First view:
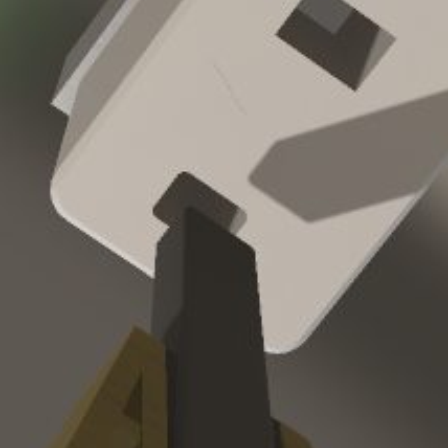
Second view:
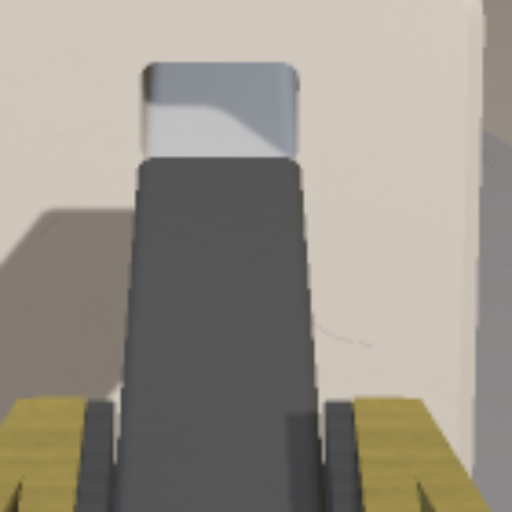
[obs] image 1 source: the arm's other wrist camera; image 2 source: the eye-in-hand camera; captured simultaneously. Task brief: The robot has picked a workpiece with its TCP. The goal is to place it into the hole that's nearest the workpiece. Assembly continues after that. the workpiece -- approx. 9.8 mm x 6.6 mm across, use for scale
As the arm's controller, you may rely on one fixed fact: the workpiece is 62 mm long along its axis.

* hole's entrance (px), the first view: [200, 213]
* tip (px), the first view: [205, 249]
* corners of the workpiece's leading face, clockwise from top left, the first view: [187, 202], [258, 251], [223, 295], [152, 248]
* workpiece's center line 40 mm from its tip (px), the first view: [208, 424]
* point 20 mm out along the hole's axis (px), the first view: [200, 279]
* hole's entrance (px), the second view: [219, 113]
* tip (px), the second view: [219, 209]
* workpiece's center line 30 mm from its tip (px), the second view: [219, 446]
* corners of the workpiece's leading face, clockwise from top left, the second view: [137, 157], [301, 157], [300, 260], [138, 260]
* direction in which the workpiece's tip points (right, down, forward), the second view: [0.00, -0.23, 0.97]
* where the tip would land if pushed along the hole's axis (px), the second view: [219, 127]
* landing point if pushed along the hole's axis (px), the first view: [204, 207]

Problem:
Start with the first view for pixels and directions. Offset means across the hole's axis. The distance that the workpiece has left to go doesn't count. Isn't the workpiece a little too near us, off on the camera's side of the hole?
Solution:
Yes

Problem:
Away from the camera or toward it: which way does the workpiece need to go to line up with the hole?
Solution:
away

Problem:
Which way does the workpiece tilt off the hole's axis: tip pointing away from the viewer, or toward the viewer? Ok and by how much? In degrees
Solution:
0°

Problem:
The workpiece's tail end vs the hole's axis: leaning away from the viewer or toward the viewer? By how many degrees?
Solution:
0°

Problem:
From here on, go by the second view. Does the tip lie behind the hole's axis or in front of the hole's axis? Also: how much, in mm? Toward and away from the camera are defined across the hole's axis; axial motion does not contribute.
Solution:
behind, 1.0 mm
